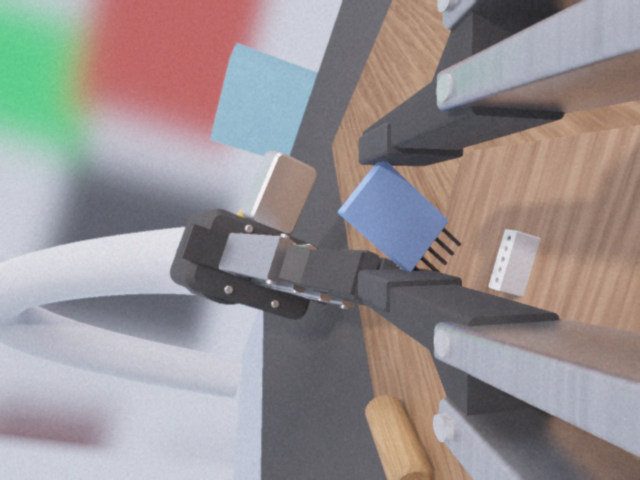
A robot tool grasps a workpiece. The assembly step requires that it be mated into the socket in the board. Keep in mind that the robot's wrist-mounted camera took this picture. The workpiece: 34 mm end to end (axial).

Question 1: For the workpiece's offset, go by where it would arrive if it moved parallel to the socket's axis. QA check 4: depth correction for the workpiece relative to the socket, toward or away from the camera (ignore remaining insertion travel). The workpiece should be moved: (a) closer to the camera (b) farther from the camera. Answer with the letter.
b

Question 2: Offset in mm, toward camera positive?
9.0 mm

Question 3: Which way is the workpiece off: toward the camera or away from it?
Toward the camera, 9.0 mm.

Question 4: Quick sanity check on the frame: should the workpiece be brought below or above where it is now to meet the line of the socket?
Above

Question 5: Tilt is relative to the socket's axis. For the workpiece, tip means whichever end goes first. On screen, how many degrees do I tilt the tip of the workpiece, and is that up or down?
25°, up

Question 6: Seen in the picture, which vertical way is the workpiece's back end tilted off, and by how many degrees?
Up, 25°

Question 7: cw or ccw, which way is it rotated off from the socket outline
ccw

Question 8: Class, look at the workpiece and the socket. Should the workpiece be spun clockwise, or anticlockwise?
clockwise

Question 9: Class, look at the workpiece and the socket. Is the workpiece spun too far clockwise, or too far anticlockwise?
anticlockwise
